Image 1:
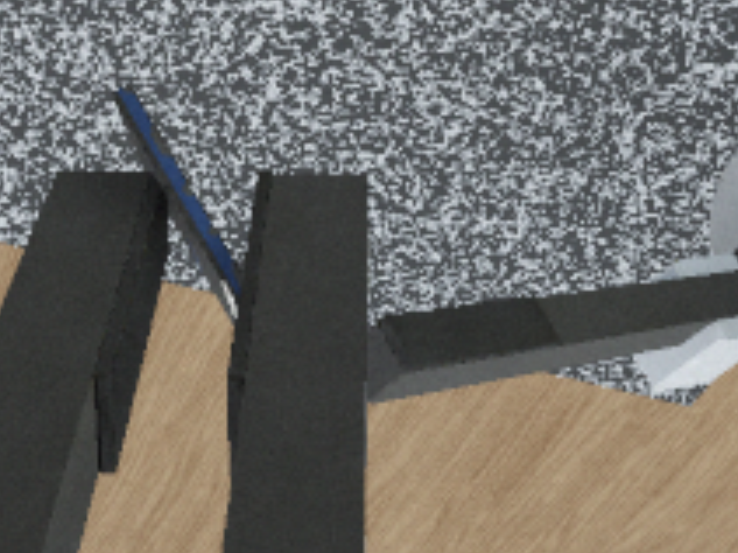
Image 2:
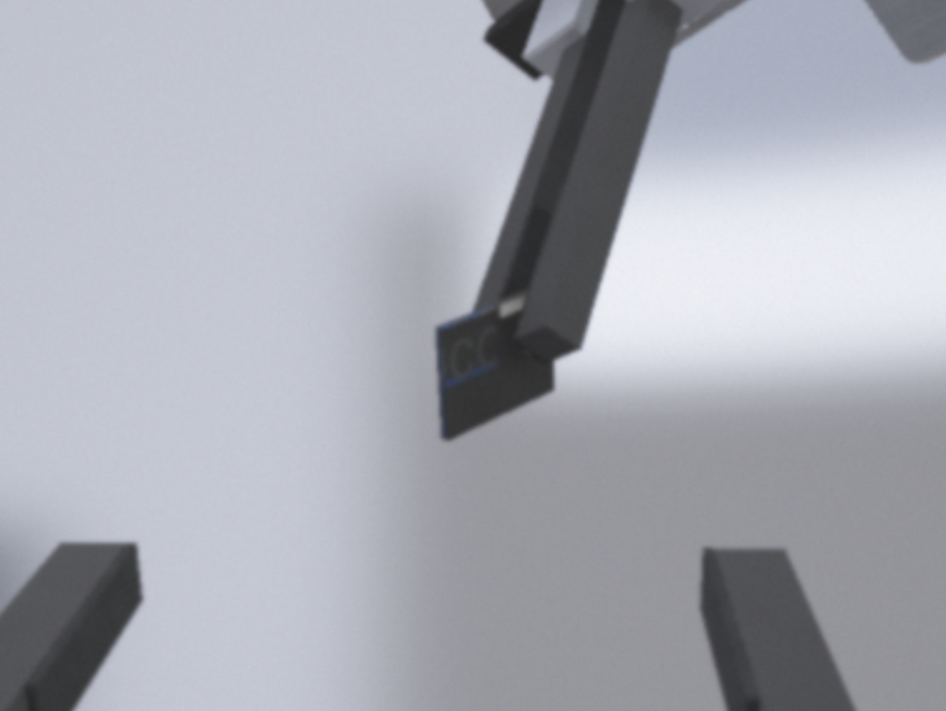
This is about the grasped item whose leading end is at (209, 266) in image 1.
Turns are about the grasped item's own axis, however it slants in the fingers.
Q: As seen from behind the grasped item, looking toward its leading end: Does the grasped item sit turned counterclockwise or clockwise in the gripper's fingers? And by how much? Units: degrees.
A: Counterclockwise, 32°
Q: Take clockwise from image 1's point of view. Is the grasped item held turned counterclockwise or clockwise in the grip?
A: Counterclockwise
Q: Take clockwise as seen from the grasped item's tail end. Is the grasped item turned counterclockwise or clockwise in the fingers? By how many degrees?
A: Counterclockwise, 32°
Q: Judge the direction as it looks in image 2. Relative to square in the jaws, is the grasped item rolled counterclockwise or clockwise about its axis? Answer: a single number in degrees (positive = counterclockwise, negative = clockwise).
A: -32
